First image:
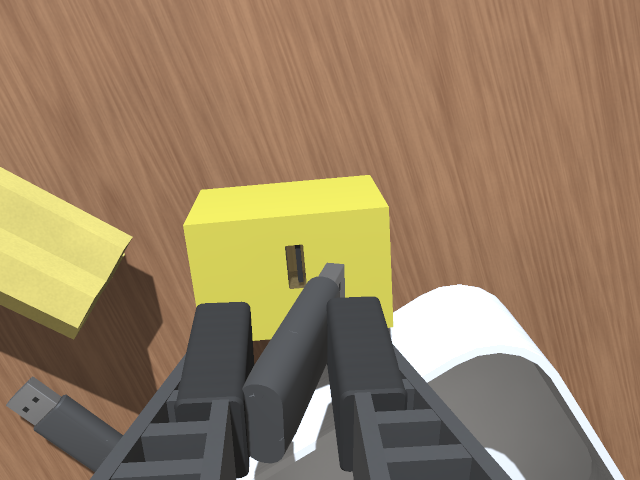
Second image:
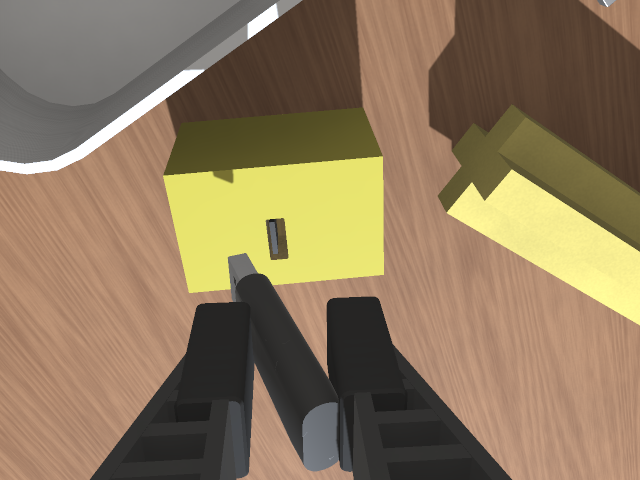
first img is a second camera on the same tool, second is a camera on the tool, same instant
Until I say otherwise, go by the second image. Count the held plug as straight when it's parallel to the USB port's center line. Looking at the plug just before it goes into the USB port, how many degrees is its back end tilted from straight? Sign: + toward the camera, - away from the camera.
+3.2°

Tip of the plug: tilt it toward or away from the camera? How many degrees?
Toward, 3.2°

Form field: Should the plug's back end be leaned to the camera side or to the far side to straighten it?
The back end should be leaned 3.2° to the far side.

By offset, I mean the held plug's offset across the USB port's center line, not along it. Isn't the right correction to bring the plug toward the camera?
Yes

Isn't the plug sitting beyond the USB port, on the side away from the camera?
Yes

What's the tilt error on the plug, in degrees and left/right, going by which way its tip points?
17.7° left

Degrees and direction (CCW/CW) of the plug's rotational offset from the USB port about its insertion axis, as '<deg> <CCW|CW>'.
3.5 CW

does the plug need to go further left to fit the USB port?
no

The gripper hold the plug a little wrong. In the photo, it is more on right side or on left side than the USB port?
Left side
